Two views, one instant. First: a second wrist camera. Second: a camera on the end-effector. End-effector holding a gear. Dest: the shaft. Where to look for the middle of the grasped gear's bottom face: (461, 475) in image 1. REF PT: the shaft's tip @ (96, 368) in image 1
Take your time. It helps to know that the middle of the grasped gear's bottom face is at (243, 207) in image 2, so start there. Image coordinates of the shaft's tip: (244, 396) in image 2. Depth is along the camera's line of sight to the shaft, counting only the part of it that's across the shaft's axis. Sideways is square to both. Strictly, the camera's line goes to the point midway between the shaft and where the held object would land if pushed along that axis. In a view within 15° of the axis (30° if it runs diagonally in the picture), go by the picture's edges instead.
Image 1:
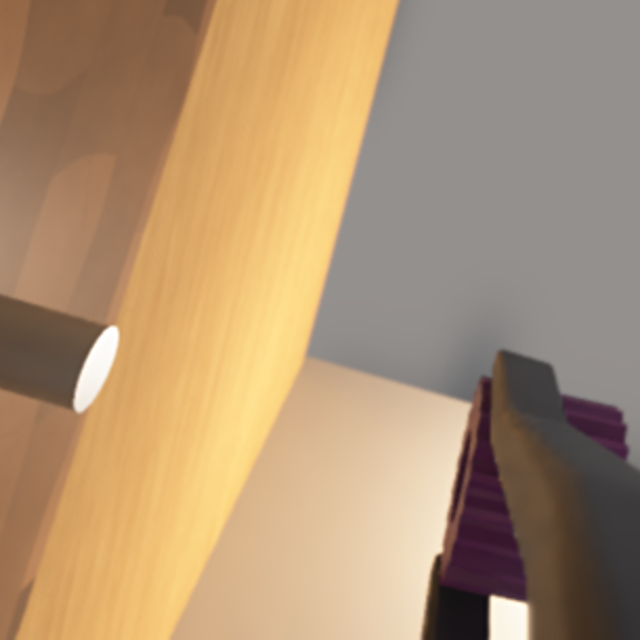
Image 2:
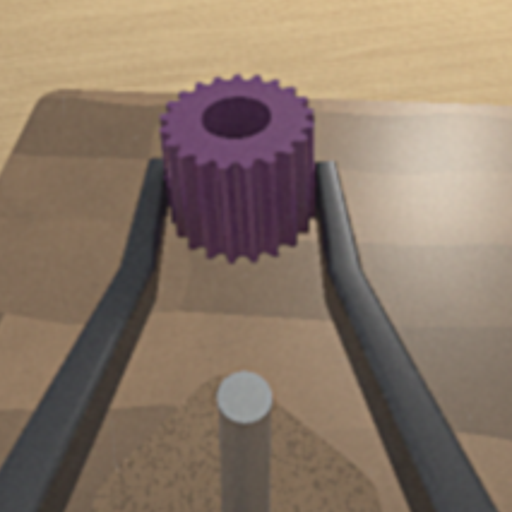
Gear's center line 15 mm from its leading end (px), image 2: (238, 148)

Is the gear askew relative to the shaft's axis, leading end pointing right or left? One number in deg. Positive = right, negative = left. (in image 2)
2.9

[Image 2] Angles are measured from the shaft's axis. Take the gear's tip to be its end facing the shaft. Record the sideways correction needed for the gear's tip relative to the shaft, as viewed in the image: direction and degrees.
Left, 2.9°
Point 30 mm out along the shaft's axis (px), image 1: (281, 422)
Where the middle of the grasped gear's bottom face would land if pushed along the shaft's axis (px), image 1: (96, 368)

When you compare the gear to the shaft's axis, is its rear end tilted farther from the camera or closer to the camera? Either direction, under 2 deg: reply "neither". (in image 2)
neither
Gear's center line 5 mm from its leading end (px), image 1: (492, 482)
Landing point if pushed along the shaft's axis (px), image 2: (244, 396)
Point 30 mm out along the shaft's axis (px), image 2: (243, 307)
